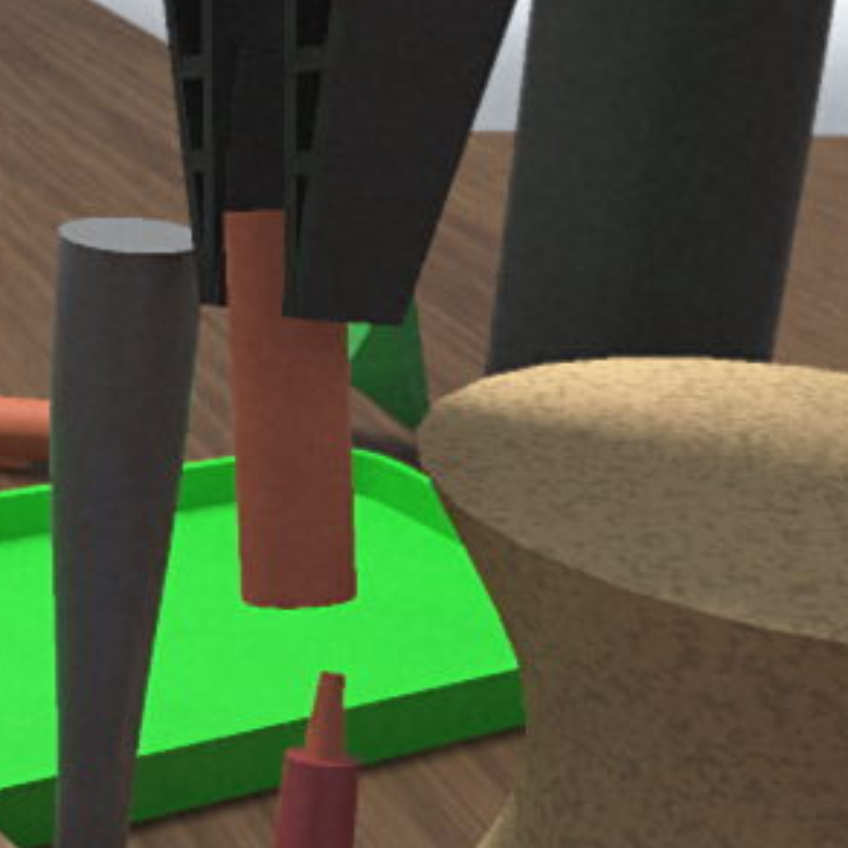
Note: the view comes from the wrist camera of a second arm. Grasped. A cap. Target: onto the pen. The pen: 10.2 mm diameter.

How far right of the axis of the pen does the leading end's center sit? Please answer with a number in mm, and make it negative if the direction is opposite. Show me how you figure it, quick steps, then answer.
Leading end at (298, 599), pen at (332, 674)
Gap along the axis ≈ 7.5 mm
Pushed straight on, it lands at (292, 658)
Its miss has a component of 41.6 px left
Scale that way ≈ 8.16 px/mm
Offset = 41.6 / 8.16 = 5.1 mm
Final answer: -5.1

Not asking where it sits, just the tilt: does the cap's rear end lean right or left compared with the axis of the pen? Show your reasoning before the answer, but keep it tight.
Leading end at (298, 599)
30 mm back along its center line: (289, 357)
If it were straight, that would be at (325, 358)
The difference has a component of 35.6 px left
At about 8.19 px/mm, that's 35.6 / 8.19 = 4.3 mm
Its rear end leans asin(4.3 / 30) = 8° that way, so its leading end points right
Final answer: left

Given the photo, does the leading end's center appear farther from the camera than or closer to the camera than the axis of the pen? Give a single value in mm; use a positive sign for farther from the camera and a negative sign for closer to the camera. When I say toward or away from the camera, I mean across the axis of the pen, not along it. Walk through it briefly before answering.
Leading end at (298, 599), pen at (332, 674)
Gap along the axis ≈ 7.5 mm
Pushed straight on, it lands at (292, 658)
Its miss has a component of 11.4 px farther from the camera
Scale that way ≈ 1.6 px/mm
Offset = 11.4 / 1.6 = 7.1 mm
Final answer: 7.1

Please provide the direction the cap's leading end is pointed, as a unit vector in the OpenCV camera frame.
[0.05, 0.99, 0.13]
